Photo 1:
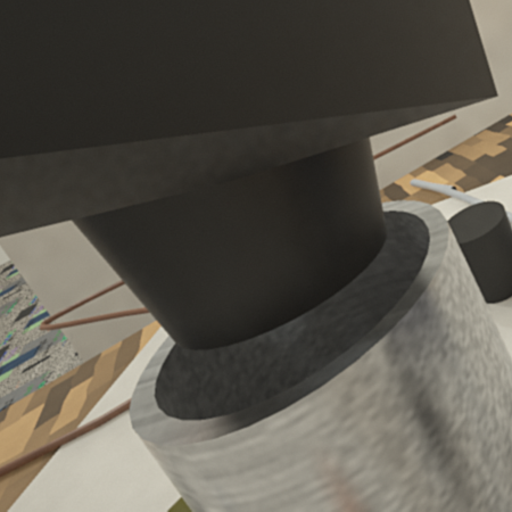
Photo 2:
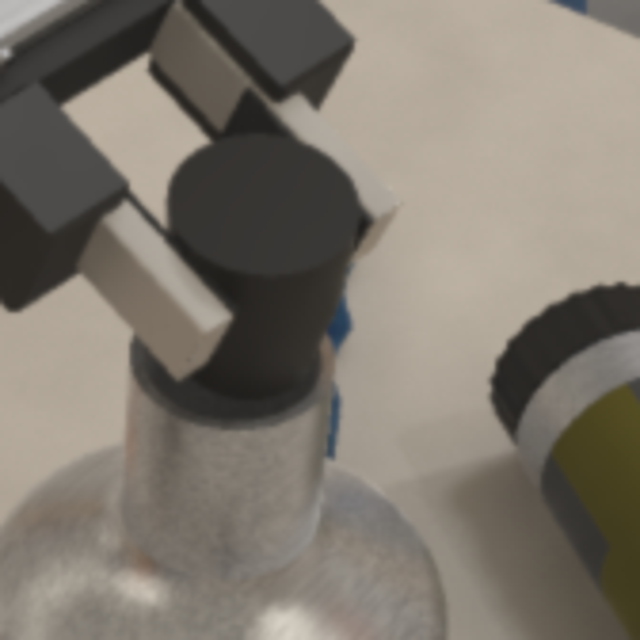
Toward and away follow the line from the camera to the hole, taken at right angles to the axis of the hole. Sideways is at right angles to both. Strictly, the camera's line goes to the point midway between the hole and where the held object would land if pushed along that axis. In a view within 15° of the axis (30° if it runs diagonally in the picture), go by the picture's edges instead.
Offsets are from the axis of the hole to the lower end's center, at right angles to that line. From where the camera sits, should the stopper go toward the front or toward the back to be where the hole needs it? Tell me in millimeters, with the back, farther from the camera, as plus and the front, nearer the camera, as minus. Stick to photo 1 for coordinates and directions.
-1.8 mm
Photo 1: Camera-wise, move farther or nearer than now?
Nearer
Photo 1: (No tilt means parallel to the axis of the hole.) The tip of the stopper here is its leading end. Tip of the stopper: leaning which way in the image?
Left
